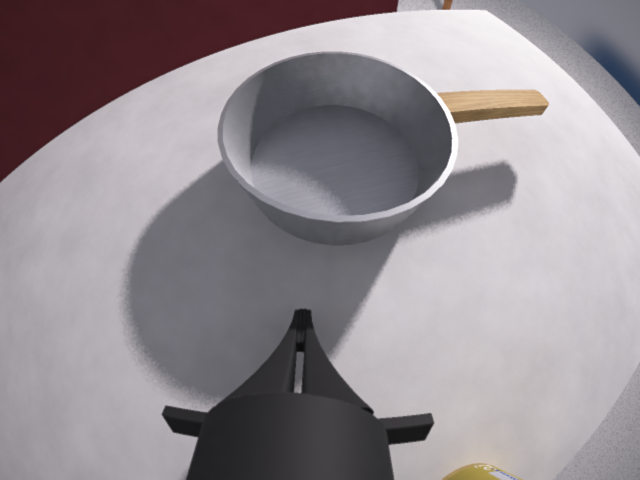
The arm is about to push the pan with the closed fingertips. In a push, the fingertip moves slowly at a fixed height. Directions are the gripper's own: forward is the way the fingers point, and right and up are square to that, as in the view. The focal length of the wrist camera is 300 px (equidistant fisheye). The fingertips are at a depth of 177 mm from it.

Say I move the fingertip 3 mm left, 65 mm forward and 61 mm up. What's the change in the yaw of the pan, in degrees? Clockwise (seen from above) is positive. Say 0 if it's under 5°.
13

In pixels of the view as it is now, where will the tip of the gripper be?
(301, 187)

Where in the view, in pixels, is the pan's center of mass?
(348, 145)

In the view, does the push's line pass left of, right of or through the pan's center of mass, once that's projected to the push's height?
Left of it

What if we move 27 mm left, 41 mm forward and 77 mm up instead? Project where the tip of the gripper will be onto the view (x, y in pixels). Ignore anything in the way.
(261, 171)
